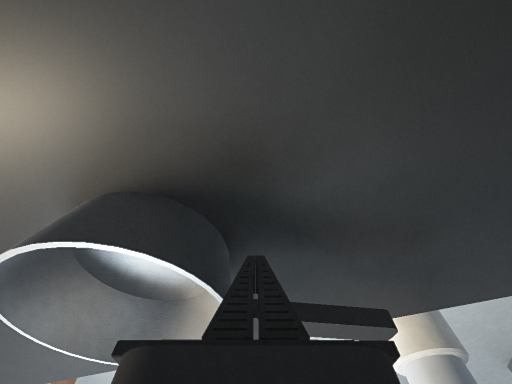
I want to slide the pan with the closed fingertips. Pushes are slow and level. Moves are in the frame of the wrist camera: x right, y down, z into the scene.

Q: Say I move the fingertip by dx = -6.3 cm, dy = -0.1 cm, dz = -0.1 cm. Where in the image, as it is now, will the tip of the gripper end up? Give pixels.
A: [150, 256]

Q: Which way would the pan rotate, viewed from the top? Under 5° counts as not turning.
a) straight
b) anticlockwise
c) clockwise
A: b

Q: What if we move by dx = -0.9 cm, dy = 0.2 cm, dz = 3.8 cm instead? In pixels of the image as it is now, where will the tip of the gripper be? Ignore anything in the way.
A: [244, 245]

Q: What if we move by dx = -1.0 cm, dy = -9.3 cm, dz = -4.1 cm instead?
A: [230, 62]

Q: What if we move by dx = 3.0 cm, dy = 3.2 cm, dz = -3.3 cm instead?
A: [321, 351]

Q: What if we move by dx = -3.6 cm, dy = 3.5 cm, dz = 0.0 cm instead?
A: [195, 315]

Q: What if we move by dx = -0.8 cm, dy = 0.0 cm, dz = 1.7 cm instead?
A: [244, 250]

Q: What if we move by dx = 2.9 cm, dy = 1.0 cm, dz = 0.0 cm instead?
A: [305, 275]

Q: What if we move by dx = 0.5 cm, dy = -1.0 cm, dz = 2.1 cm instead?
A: [262, 234]
